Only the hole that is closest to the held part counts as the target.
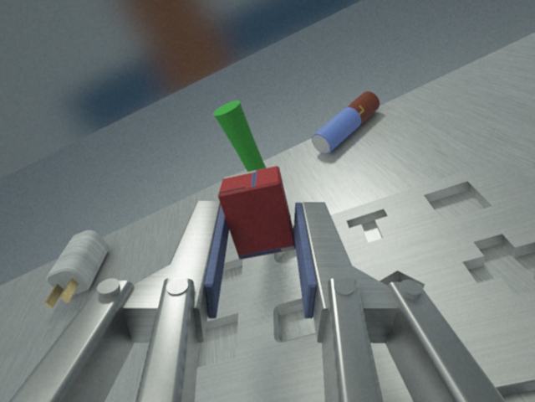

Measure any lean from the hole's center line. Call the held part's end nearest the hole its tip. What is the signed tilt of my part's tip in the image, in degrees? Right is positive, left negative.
-11°
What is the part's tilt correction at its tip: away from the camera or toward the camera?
The tip needs 4° away from the camera.
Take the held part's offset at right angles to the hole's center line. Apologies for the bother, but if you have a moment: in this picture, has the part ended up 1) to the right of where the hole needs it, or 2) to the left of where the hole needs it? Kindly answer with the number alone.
1
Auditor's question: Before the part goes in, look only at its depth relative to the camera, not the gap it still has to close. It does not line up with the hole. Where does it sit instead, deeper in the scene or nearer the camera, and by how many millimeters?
Nearer the camera, 4 mm
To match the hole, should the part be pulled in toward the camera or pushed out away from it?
Pushed out
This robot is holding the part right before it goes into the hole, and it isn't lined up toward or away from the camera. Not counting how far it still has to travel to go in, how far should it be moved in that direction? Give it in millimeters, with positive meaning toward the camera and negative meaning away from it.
-4 mm
